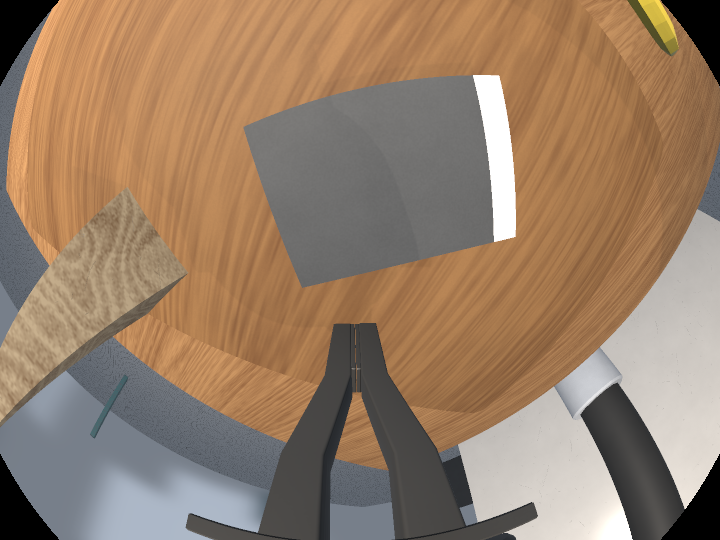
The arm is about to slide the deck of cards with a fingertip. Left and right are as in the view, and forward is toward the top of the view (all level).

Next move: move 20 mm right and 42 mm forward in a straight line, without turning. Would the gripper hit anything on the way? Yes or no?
Yes
